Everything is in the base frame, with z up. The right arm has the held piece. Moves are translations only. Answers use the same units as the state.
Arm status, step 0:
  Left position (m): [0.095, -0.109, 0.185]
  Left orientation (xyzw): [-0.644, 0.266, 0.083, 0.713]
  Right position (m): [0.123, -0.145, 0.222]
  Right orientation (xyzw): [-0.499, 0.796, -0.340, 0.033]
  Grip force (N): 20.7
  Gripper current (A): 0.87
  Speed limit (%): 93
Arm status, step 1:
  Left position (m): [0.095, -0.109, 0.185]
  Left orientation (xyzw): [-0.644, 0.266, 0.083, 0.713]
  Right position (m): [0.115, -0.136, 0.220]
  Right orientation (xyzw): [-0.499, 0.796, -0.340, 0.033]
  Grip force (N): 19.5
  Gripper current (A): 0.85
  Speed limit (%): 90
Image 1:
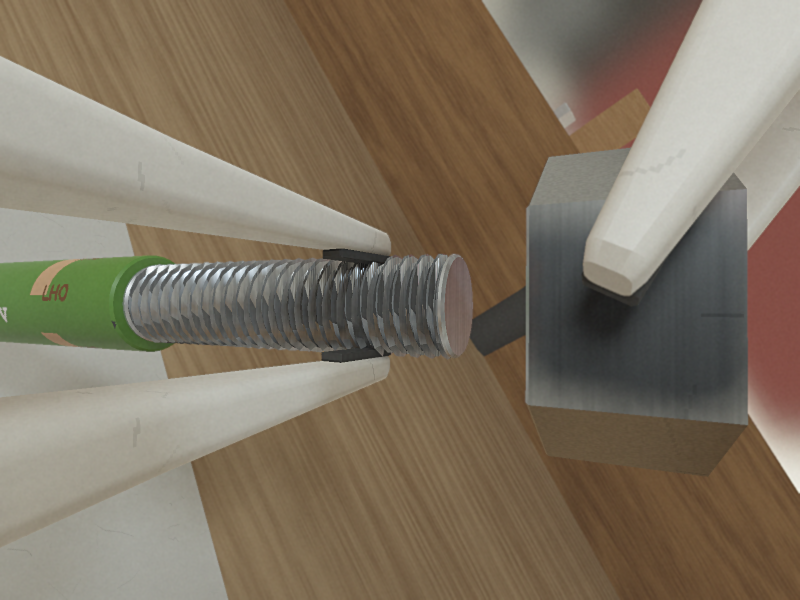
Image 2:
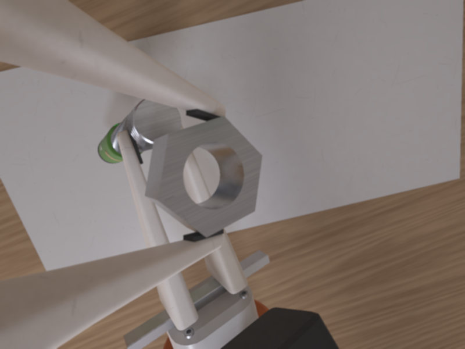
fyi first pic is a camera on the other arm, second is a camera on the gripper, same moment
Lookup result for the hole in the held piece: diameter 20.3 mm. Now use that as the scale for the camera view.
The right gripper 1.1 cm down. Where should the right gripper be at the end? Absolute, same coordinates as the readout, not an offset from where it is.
[0.115, -0.136, 0.209]
